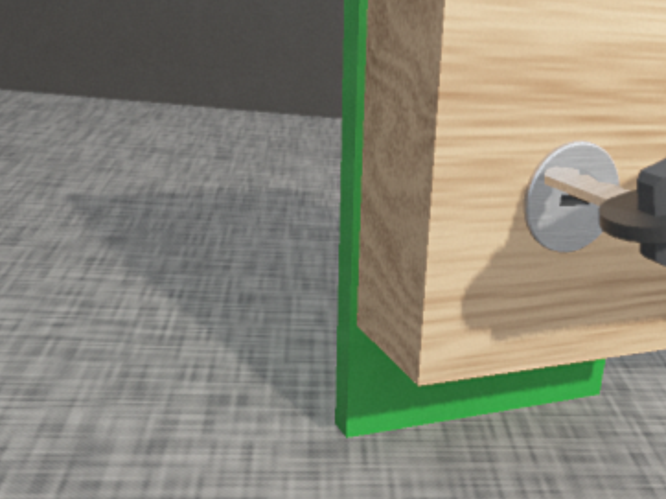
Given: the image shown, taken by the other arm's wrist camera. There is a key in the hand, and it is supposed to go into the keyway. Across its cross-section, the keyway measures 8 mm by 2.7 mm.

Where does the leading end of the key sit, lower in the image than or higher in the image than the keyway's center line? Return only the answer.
higher

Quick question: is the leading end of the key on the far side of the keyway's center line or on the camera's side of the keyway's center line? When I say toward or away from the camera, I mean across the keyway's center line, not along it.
camera's side

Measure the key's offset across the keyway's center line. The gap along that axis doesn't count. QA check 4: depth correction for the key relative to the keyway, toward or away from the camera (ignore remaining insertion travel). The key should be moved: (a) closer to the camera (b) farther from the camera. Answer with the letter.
b

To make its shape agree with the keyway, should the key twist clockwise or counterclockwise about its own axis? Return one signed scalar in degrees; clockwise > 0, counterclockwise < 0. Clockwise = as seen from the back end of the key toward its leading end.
+13

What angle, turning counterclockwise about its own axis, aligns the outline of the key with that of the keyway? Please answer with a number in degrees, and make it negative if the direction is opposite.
-13

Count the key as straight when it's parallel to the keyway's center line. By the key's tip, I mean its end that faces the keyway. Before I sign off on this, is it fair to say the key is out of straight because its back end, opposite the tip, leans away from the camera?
No

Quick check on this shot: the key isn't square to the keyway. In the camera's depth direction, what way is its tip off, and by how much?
Away from the camera, 2°

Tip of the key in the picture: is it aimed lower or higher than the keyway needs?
lower

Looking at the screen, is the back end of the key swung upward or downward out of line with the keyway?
upward
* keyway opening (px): [575, 199]
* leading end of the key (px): [551, 172]
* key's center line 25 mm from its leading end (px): [621, 198]
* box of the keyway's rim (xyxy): [559, 192, 590, 206]
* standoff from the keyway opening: 1.9 mm
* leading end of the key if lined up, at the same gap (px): [579, 202]
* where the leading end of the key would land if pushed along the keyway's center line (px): [546, 170]
